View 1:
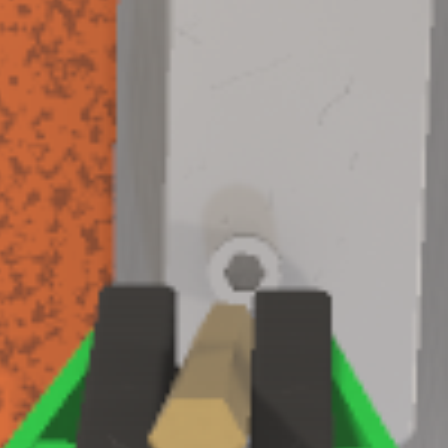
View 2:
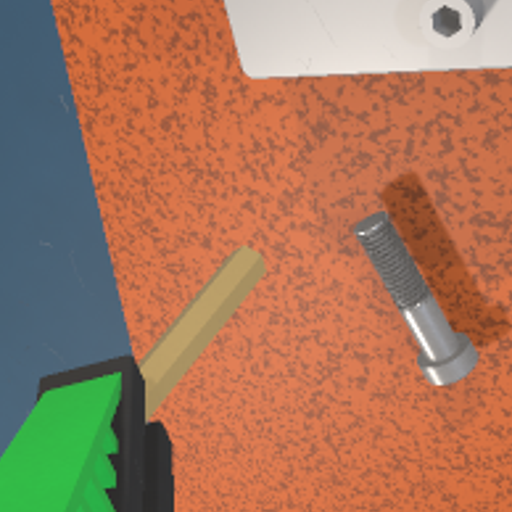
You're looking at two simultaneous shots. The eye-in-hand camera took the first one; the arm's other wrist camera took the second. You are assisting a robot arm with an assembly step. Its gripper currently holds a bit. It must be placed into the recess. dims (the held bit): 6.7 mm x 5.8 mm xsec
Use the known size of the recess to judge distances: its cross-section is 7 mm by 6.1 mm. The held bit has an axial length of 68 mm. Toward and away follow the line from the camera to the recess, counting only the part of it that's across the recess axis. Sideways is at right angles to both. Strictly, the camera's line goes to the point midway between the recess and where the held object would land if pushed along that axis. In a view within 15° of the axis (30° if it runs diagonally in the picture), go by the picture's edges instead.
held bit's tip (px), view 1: (228, 329)
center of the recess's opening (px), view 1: (244, 272)
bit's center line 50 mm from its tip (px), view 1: (208, 400)
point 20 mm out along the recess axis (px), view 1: (242, 282)
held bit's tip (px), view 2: (250, 260)
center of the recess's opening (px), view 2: (446, 21)
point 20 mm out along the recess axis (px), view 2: (407, 68)
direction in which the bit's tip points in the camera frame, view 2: [0.54, -0.68, 0.50]
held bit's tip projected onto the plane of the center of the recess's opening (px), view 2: (446, 22)
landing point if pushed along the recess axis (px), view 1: (244, 272)
